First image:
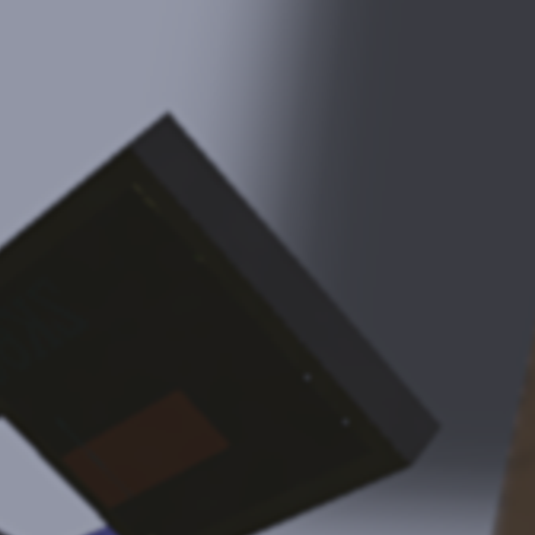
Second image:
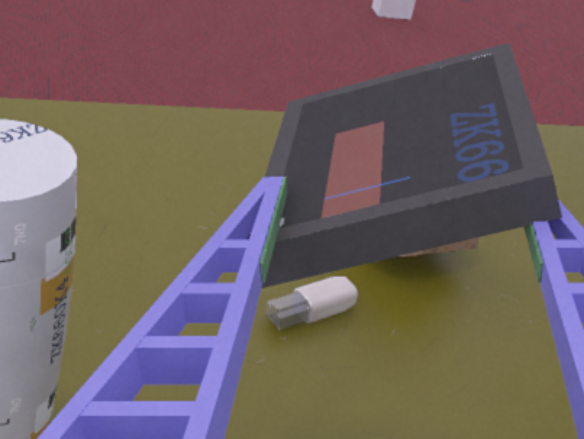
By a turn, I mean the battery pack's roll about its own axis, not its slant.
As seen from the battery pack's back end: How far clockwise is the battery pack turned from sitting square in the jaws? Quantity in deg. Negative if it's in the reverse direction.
-16

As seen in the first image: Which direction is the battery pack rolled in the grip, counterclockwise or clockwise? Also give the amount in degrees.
clockwise, 16 degrees

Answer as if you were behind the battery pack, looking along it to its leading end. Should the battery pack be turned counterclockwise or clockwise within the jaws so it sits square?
clockwise

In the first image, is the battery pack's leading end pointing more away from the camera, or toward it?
toward

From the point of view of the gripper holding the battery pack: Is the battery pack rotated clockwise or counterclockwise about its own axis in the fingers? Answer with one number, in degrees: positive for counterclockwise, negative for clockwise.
16
